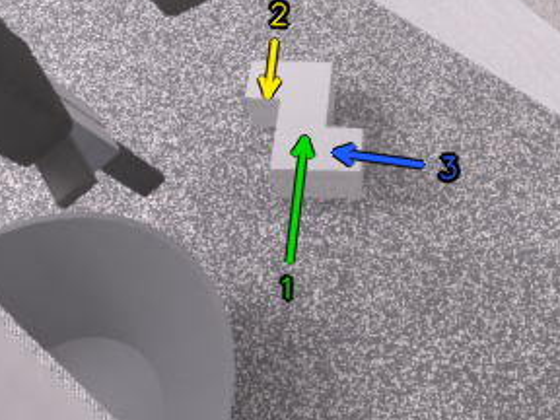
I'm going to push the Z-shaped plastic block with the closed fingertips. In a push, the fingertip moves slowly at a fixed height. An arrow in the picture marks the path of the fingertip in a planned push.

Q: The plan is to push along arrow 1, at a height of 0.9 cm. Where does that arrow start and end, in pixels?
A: From [289, 260] to [304, 139]

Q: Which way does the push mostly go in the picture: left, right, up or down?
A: up

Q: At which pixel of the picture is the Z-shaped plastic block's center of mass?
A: [305, 127]

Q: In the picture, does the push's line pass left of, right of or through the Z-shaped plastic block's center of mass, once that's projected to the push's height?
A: Through it

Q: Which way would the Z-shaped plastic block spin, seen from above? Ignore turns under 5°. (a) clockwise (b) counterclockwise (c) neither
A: c
